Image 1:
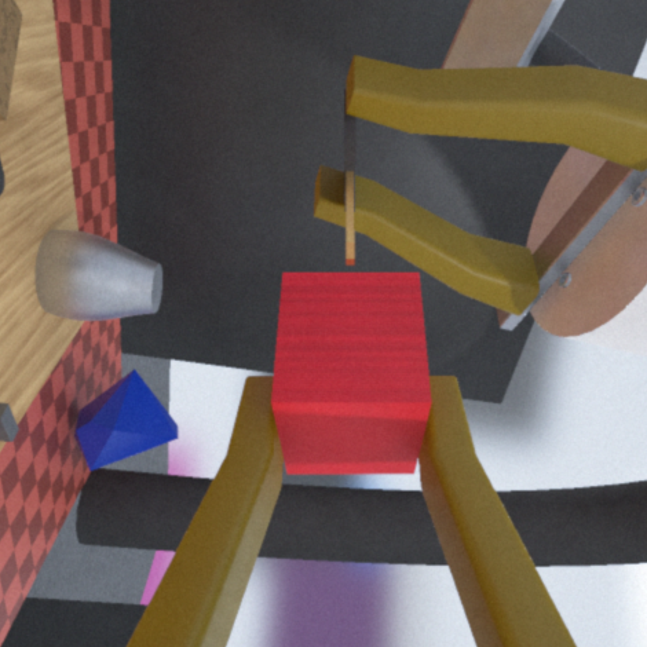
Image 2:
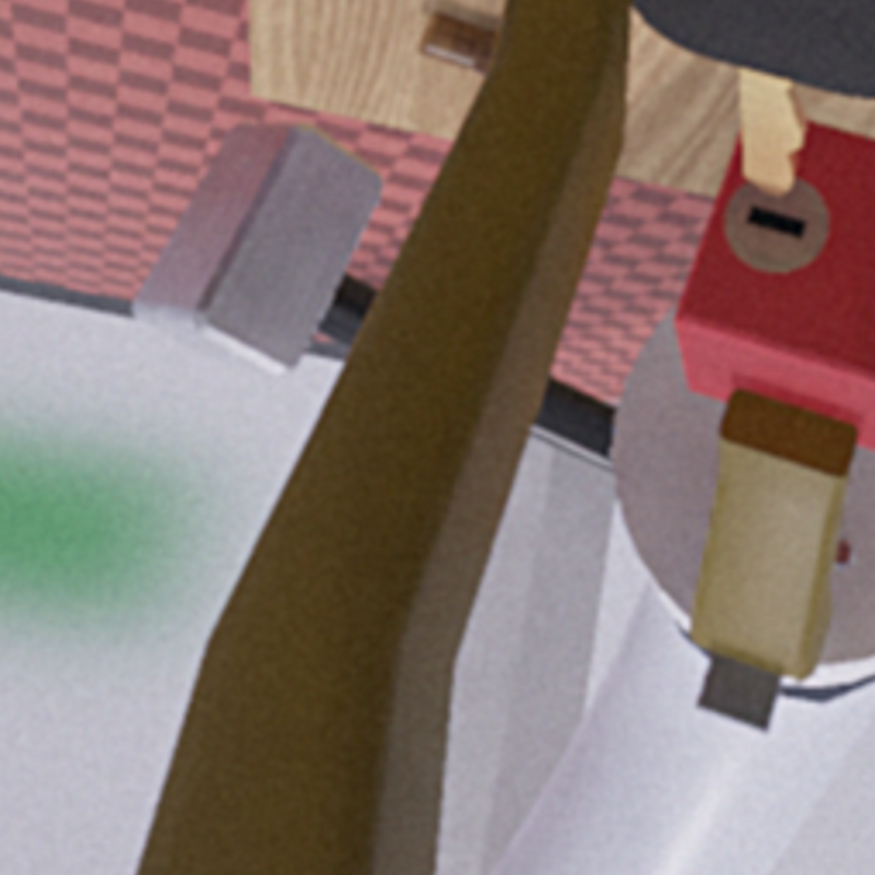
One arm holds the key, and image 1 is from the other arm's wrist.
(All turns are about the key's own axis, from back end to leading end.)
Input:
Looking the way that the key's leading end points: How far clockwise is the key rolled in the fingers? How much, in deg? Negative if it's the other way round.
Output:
18
